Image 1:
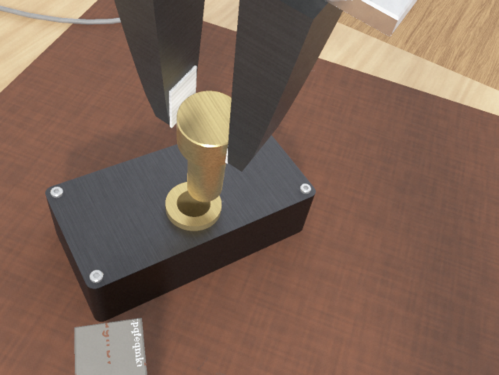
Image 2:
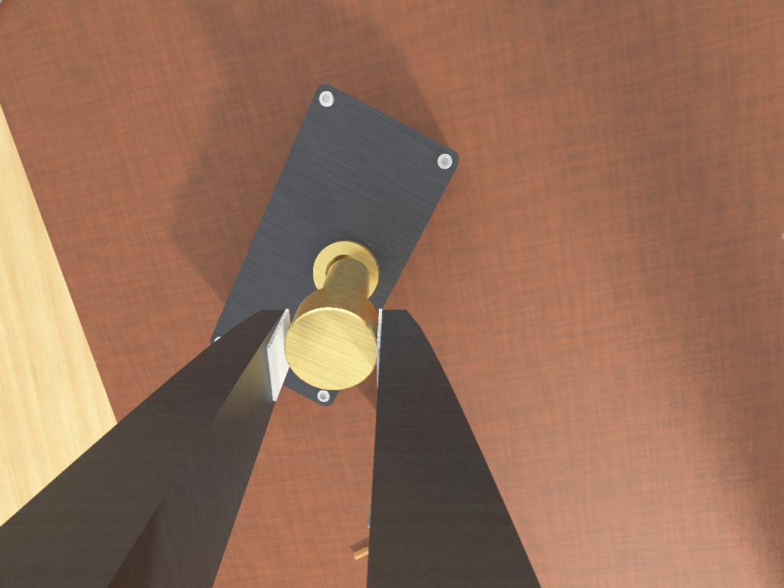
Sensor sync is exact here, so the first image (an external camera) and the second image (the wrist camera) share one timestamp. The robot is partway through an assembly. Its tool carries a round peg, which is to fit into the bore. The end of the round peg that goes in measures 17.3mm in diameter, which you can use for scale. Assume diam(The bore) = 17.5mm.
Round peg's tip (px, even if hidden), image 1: [204, 188]
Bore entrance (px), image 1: [193, 203]
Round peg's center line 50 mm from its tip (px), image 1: [209, 131]
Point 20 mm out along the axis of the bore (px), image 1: [195, 178]
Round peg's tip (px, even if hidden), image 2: [349, 276]
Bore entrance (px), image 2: [345, 274]
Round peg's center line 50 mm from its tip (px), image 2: [335, 334]
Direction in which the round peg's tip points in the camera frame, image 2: [0.00, -0.38, 0.92]
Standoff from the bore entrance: 14.1 mm
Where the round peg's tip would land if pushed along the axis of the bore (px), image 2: [355, 270]
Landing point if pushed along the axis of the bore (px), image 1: [203, 205]
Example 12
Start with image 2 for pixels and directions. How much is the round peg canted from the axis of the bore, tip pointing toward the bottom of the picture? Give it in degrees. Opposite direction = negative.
-10
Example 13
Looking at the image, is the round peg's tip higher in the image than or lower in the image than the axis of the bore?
Higher
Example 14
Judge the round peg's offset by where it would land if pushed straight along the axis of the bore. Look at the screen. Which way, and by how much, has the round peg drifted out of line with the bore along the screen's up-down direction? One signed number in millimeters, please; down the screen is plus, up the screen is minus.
-1.8 mm
